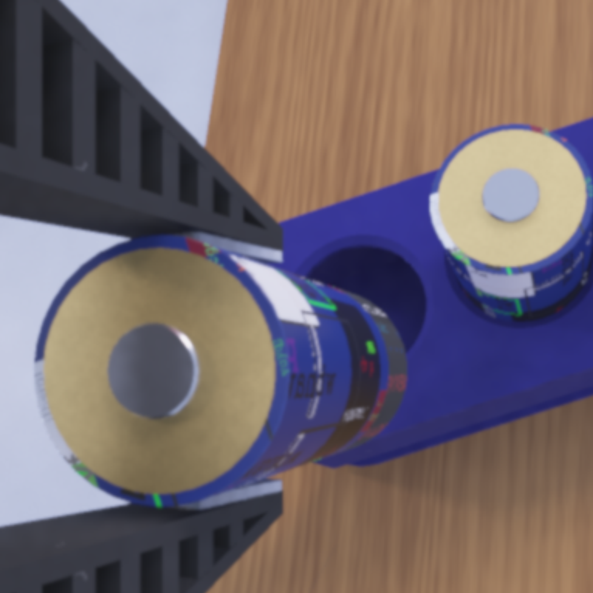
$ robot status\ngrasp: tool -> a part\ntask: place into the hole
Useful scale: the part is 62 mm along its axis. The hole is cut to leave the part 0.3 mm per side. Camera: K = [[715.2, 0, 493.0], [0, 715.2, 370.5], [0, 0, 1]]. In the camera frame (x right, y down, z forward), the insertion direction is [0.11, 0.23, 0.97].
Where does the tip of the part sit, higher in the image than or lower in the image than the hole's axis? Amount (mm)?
Lower, 21 mm

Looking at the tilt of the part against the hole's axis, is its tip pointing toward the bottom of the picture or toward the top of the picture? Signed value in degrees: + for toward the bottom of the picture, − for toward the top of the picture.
-13

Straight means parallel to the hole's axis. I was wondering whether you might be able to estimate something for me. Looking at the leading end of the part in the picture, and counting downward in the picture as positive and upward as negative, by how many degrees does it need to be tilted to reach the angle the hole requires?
+13°
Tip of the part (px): [329, 371]
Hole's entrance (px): [356, 306]
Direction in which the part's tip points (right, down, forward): [0.11, 0.00, 0.99]
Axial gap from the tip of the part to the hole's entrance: 22 mm
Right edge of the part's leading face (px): [407, 368]
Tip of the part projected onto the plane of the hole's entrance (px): [360, 391]

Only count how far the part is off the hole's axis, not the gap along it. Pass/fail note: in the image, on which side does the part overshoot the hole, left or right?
Right

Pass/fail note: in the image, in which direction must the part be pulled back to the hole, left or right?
Left
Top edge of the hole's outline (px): [359, 242]
